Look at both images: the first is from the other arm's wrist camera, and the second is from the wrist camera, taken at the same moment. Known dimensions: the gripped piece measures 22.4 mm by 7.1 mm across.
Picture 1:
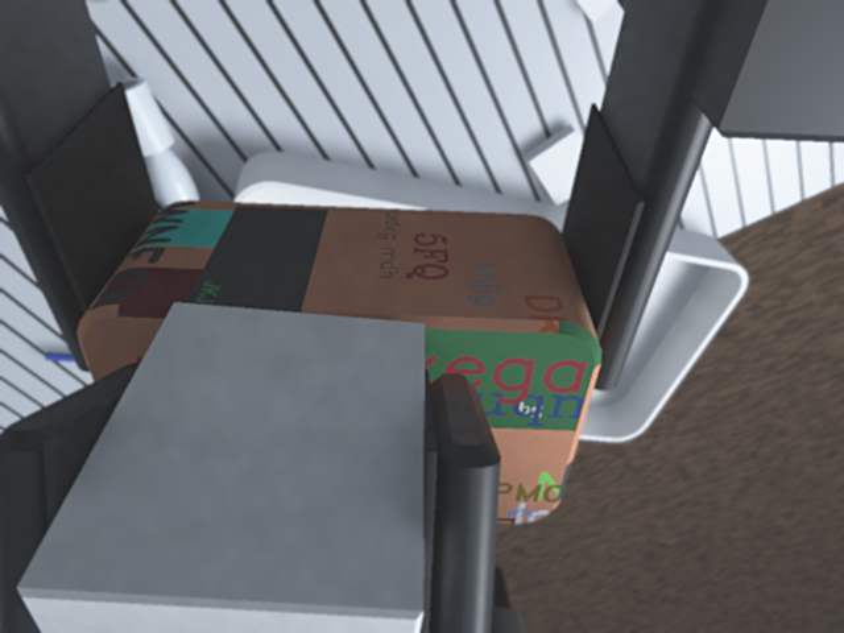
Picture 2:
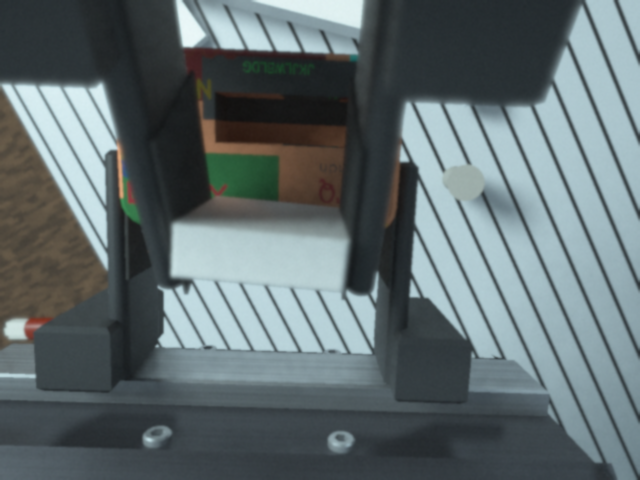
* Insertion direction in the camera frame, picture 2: [-0.01, -0.22, 0.97]
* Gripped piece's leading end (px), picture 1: [302, 340]
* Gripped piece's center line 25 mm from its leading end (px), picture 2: [261, 255]
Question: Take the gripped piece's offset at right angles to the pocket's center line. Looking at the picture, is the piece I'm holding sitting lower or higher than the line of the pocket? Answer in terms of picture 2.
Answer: lower
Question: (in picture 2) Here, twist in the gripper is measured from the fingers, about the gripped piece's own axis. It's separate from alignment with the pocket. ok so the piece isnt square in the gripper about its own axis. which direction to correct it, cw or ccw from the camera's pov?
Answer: ccw
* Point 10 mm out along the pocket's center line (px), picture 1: [294, 539]
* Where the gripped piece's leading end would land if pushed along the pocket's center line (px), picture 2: [276, 219]
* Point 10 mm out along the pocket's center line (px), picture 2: [278, 118]
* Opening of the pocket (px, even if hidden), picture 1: [309, 459]
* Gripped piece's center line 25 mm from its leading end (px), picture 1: [236, 600]
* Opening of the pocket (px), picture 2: [282, 120]
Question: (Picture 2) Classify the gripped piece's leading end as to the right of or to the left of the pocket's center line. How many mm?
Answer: Left, 1.4 mm
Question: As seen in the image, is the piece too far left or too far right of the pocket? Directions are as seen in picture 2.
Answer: Too far left
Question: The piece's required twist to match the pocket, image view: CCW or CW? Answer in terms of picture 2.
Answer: CCW
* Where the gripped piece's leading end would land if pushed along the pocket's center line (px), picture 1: [303, 335]
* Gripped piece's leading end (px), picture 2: [276, 220]
